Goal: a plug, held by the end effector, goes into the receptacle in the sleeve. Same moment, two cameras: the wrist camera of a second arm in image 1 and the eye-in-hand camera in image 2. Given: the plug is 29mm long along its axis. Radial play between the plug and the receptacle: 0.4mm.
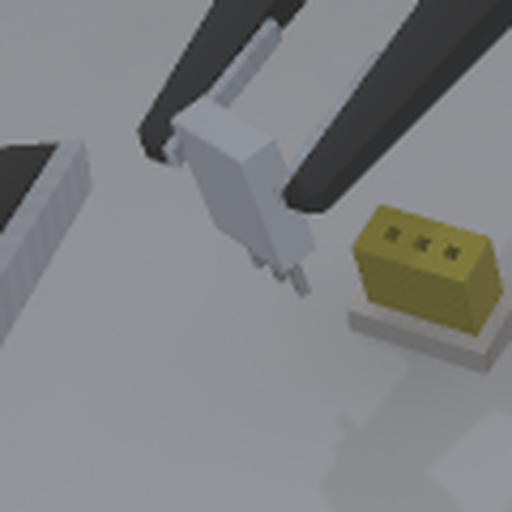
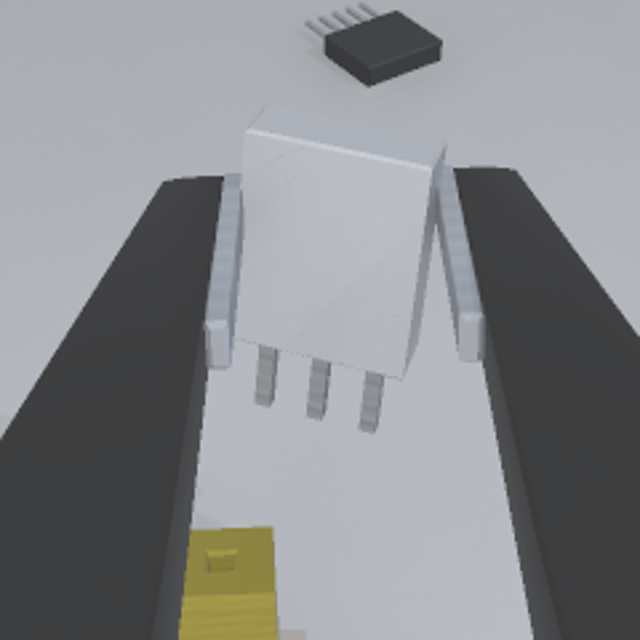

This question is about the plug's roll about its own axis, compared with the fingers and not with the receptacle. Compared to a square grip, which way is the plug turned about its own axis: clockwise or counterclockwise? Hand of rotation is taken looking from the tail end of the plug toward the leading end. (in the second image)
Clockwise
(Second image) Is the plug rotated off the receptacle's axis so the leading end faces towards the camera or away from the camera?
Away
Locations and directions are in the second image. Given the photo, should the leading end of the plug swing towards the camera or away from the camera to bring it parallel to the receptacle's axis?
Towards
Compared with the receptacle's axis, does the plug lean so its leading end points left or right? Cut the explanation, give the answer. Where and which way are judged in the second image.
Left
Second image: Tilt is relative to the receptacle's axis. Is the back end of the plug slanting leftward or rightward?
It slants rightward.
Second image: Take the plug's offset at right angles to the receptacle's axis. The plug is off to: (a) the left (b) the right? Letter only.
b
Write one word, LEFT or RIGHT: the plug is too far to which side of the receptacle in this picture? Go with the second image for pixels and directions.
RIGHT
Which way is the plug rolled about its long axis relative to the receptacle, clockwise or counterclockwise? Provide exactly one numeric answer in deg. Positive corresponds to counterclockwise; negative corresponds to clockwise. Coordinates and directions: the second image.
-18.2
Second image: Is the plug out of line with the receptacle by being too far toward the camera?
No
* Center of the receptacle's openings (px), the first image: (420, 242)
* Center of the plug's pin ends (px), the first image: (282, 278)
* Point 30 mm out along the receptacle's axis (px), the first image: (384, 105)
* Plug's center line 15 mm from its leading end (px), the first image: (252, 203)
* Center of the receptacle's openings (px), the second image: (162, 563)
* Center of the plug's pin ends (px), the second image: (315, 414)
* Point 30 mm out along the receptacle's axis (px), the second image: (133, 249)
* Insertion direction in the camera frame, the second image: [0.05, 0.92, 0.40]
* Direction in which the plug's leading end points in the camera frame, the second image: [-0.07, 0.88, 0.46]
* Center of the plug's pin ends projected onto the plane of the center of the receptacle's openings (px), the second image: (317, 451)
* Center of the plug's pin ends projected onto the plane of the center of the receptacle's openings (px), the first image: (288, 295)
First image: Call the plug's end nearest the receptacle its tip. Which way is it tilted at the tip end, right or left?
right
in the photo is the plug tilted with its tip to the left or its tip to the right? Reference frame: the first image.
right
